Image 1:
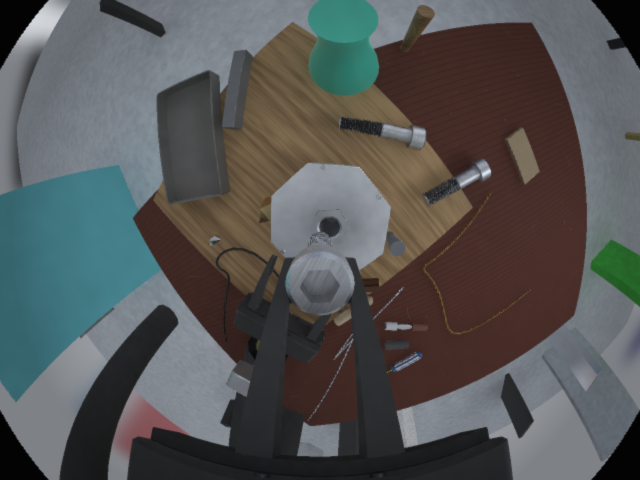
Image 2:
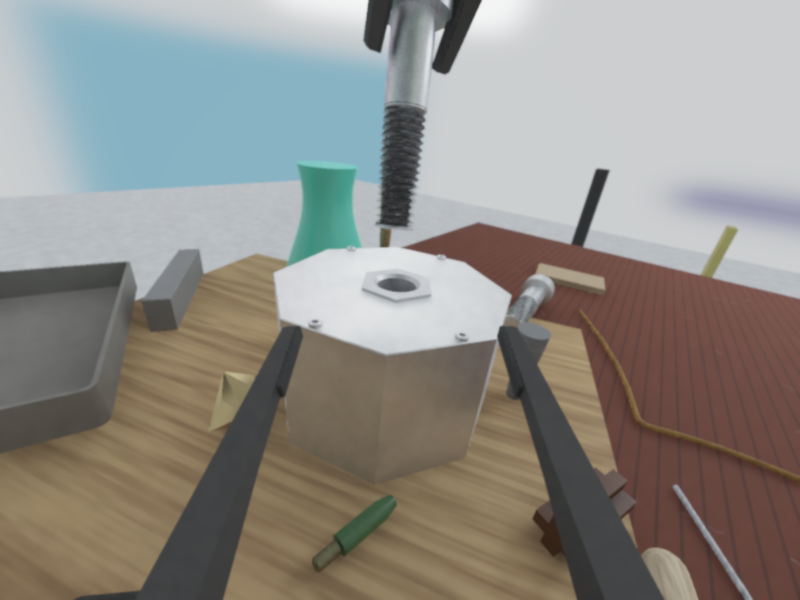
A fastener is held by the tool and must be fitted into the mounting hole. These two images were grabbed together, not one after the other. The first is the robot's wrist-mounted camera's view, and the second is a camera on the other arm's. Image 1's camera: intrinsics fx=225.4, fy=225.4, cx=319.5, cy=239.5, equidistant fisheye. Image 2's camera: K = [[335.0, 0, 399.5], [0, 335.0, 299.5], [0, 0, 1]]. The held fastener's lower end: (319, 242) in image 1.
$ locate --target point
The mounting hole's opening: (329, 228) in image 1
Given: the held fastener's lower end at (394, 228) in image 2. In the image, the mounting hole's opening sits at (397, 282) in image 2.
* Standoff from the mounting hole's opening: 31.3 mm

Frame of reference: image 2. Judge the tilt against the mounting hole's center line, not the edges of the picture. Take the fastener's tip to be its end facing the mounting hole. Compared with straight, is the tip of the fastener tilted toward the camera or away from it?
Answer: The tip is tilted 12° toward the camera.

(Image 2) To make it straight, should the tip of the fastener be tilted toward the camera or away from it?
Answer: The tip should be tilted 12° away from the camera.
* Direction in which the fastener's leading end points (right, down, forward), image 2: [-0.10, 0.96, 0.26]
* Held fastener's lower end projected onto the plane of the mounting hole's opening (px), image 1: (322, 231)
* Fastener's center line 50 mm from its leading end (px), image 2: (404, 115)
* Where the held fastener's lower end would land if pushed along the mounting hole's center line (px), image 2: (389, 286)
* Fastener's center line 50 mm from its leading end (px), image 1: (319, 255)

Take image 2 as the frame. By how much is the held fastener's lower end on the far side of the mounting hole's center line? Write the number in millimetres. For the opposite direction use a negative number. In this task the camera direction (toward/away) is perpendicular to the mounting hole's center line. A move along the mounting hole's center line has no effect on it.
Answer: -6.6
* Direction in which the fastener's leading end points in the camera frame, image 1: [0.00, -0.17, 0.98]
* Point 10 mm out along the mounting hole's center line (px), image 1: (328, 230)
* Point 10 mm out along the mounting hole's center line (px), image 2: (398, 265)

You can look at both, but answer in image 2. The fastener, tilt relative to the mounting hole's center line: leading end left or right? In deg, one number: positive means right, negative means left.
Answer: 0

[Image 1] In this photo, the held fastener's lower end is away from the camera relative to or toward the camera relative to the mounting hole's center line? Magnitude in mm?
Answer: Away, 5.4 mm
